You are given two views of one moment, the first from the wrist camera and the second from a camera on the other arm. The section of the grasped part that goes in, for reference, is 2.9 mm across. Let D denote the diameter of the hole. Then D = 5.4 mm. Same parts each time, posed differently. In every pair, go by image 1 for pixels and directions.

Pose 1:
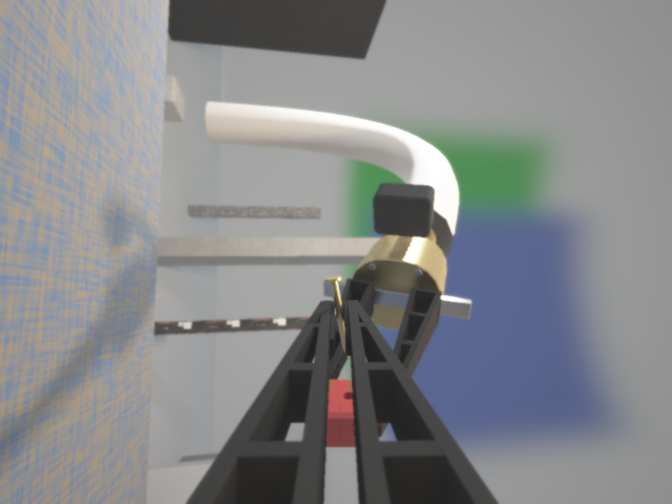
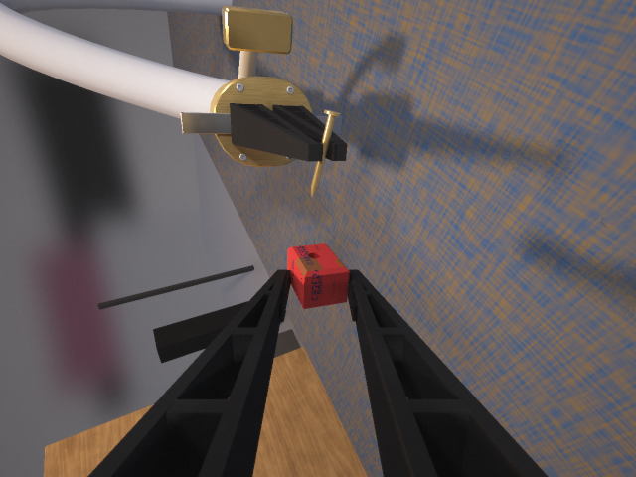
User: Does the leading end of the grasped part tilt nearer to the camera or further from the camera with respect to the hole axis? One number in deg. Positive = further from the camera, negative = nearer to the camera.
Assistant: -5

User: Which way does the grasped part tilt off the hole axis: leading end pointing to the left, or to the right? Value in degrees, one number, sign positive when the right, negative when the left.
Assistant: 10

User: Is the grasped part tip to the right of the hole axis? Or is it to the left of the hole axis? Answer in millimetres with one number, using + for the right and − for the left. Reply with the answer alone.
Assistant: 0

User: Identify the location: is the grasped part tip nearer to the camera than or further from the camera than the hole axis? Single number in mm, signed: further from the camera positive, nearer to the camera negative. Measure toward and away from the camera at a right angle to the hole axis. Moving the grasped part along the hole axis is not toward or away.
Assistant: -7
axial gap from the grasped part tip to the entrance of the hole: 23 mm

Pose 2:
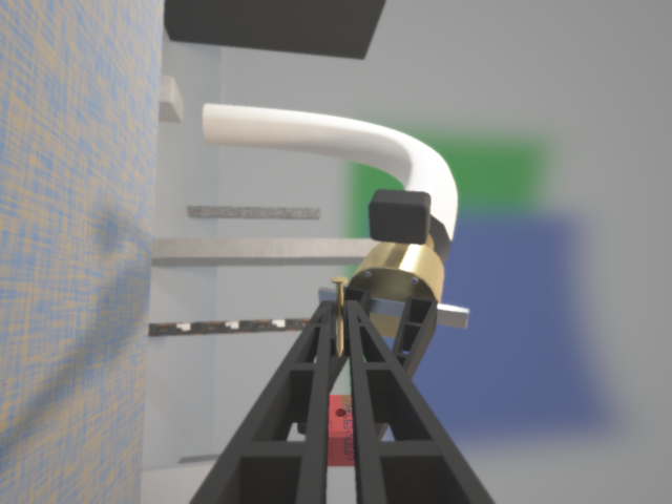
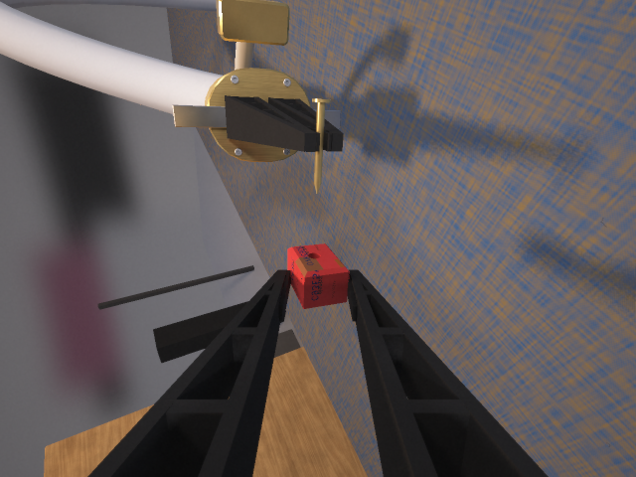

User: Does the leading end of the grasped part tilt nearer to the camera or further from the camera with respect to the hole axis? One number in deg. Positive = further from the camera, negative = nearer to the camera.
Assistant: 0

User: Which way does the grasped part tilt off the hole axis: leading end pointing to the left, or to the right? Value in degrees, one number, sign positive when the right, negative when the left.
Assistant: 0

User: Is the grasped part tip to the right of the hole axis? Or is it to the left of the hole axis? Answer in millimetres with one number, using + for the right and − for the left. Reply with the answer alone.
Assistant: 0

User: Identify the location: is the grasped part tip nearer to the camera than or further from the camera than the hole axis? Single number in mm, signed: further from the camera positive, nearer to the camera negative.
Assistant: 0
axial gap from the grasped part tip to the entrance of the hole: 27 mm
